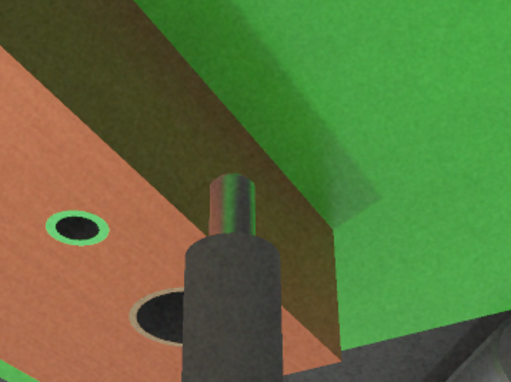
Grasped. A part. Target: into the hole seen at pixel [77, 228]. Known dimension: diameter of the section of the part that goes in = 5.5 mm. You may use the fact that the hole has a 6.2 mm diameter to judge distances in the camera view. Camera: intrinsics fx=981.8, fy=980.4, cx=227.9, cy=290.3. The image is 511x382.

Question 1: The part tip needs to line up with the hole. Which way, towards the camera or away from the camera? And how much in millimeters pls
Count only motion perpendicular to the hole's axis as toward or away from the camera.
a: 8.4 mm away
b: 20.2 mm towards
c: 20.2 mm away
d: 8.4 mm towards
c

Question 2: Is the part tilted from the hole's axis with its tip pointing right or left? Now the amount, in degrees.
0°
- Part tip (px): [232, 182]
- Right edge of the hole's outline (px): [99, 229]
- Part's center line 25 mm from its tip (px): [232, 367]
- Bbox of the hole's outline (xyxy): [55, 216, 99, 240]
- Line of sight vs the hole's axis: 57°
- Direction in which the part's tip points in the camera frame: [0.00, -0.87, 0.50]
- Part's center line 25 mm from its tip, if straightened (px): [232, 366]
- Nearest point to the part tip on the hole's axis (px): [74, 260]
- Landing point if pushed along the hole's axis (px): [232, 147]
